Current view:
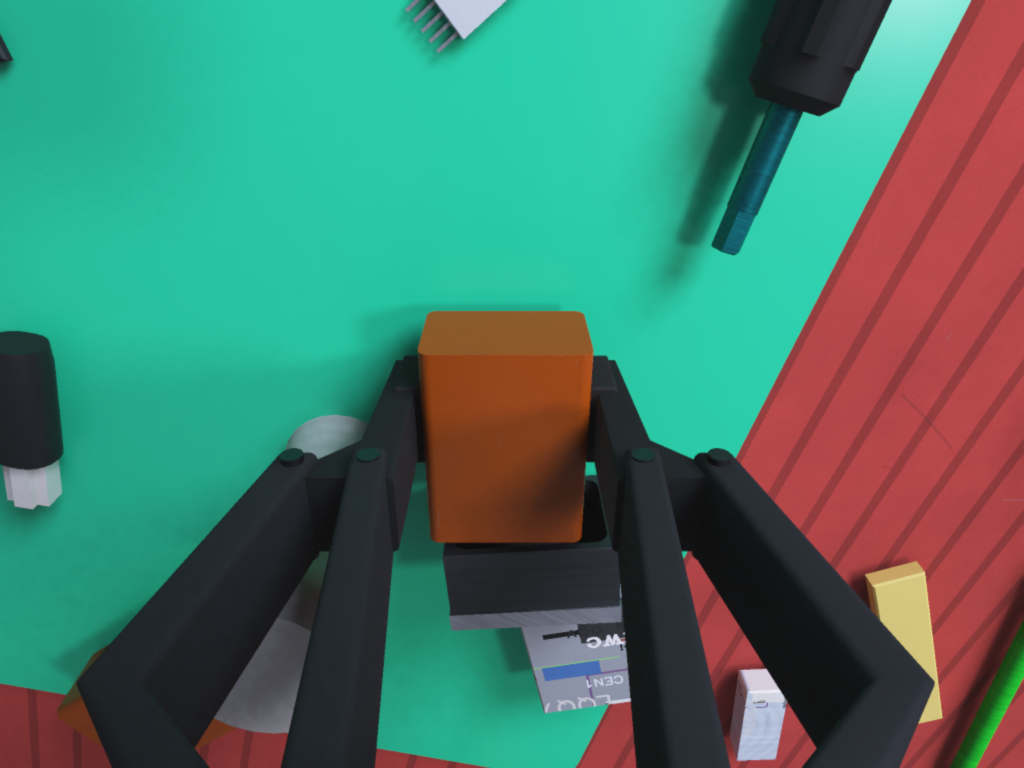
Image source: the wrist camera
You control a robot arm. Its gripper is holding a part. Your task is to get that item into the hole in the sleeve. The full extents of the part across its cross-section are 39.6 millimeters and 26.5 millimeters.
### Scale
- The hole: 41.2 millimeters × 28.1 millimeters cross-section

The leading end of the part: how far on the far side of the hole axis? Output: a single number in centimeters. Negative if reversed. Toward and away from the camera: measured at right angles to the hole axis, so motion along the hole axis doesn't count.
-0.29
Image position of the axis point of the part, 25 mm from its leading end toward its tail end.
[505, 432]
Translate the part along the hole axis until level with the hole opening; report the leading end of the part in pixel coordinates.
[506, 520]
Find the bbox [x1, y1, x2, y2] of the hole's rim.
[452, 478, 609, 550]
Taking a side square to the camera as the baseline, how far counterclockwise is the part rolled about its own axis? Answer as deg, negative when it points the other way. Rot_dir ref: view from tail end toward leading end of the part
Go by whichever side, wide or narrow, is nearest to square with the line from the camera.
0
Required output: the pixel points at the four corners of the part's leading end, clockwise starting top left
[437, 482], [573, 482], [582, 542], [428, 542]
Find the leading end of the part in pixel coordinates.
[505, 510]
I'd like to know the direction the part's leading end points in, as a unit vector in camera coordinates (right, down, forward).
[0.00, 0.88, 0.47]
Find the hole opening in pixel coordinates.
[529, 512]
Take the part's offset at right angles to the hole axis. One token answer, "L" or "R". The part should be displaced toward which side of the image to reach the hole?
R
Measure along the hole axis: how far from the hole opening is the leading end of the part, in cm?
0.36 cm
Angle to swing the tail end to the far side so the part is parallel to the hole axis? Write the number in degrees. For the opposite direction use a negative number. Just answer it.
0
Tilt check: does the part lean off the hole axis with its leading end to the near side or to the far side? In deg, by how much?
0 degrees
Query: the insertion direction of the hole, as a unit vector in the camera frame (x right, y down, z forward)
[0.07, 0.88, 0.47]
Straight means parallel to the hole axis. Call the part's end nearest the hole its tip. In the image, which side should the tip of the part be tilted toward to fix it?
Right
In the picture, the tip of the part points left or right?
left
